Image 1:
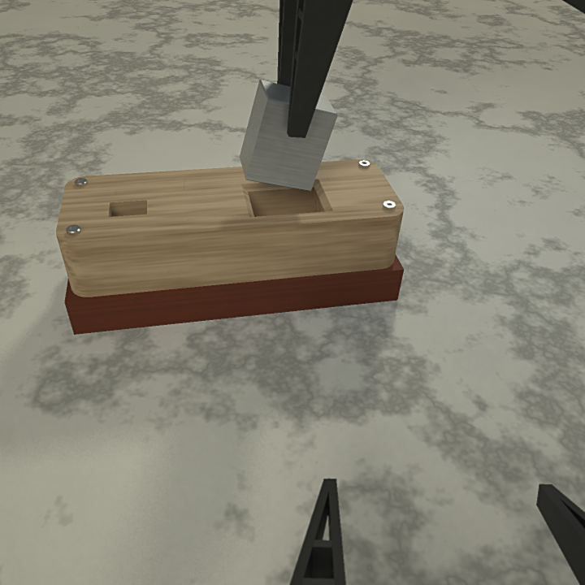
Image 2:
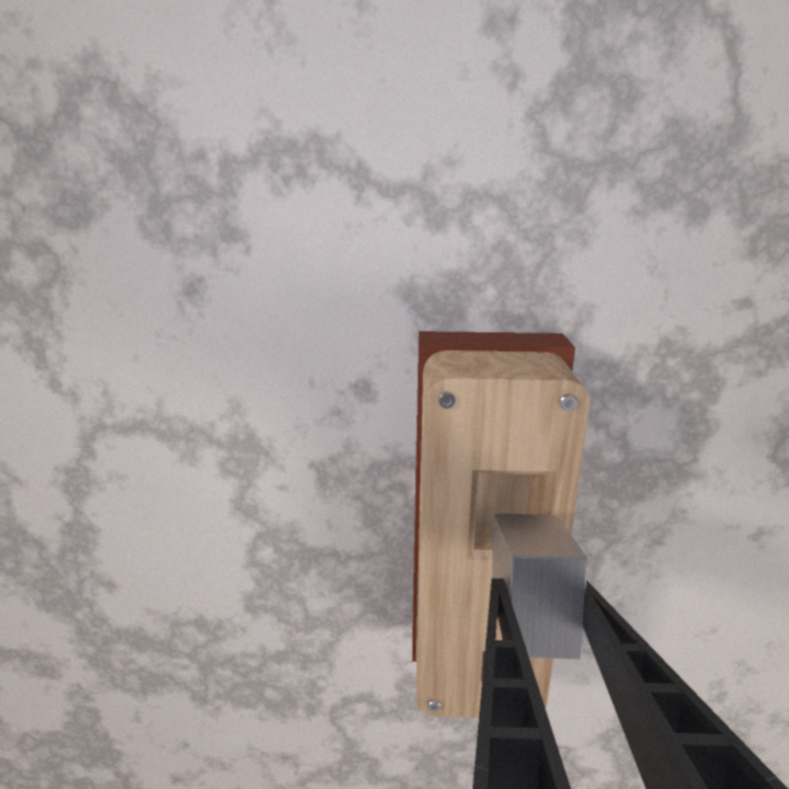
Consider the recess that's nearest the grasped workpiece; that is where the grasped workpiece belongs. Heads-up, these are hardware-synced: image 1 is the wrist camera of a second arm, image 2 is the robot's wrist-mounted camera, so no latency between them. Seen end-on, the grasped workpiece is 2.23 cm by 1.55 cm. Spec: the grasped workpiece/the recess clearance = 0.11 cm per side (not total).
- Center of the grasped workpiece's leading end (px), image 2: (522, 556)
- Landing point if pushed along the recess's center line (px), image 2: (516, 531)
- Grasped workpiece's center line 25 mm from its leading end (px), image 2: (545, 603)
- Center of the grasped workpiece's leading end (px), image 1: (274, 174)

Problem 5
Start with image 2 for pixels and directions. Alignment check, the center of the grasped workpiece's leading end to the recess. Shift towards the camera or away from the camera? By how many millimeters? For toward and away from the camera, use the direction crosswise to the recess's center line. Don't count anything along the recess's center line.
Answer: Towards, 5.0 mm
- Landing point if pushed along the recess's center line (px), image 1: (274, 201)
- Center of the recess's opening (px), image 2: (510, 517)
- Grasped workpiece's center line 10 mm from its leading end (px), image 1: (282, 147)
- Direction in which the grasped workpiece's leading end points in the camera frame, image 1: [-0.29, 0.76, 0.58]

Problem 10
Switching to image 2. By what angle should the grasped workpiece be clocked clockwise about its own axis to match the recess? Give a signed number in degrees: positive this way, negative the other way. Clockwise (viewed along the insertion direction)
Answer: 0
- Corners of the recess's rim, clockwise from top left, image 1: (247, 186), (314, 182), (326, 208), (254, 213)

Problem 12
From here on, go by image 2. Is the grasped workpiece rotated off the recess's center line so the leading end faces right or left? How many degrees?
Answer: Left, 4°
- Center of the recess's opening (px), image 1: (285, 197)

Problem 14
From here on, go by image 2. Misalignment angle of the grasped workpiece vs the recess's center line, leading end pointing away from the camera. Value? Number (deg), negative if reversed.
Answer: +14

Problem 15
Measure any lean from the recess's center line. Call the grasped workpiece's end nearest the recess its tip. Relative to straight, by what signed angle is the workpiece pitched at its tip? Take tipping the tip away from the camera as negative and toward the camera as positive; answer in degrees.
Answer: -14°
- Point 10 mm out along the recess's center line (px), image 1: (286, 171)
